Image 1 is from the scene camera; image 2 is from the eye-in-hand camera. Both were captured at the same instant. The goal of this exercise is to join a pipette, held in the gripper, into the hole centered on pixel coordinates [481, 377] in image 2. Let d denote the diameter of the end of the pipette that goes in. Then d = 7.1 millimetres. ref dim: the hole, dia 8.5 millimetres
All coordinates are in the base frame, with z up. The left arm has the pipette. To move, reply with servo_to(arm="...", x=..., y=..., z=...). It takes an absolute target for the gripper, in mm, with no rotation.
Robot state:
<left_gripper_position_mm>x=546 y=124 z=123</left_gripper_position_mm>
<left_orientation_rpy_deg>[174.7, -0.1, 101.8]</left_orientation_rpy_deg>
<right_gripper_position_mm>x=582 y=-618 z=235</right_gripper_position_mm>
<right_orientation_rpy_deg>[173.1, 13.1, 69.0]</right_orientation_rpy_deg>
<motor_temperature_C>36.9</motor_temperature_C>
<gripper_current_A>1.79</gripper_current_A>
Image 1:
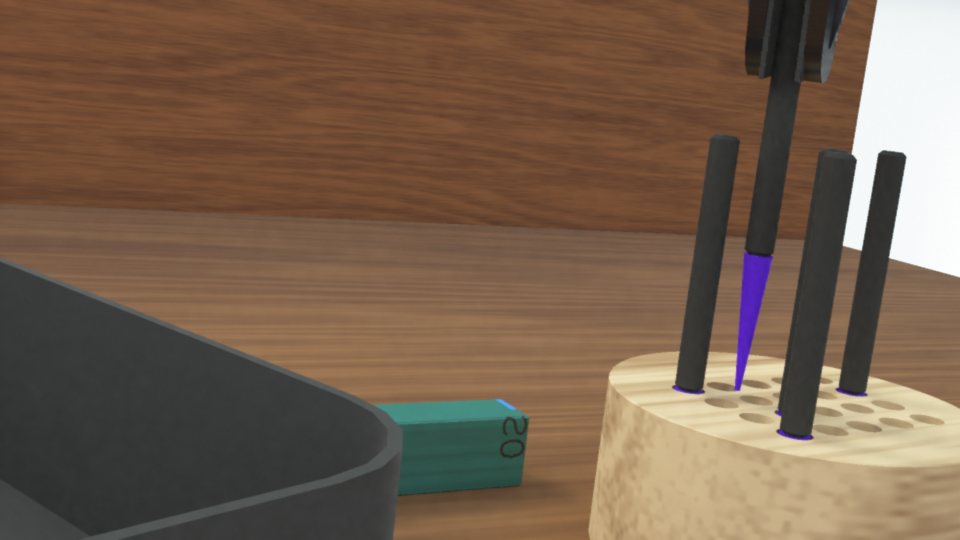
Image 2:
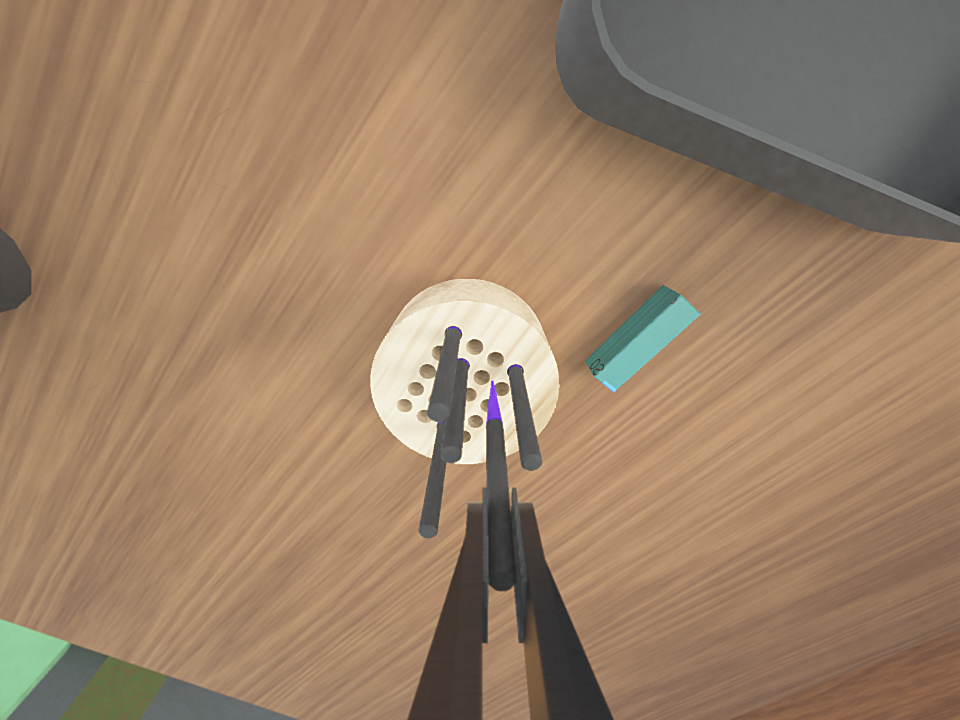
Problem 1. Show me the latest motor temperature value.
36.9 C

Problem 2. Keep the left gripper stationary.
servo_to(arm="left", x=546, y=124, z=123)

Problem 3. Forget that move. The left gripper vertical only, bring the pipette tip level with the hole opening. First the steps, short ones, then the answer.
Now at x=546 y=124 z=123
Move by x=0 y=0 z=-1
x: 546 + 0 = 546
y: 124 + 0 = 124
z: 123 - 1 = 122
Answer: servo_to(arm="left", x=546, y=124, z=122)
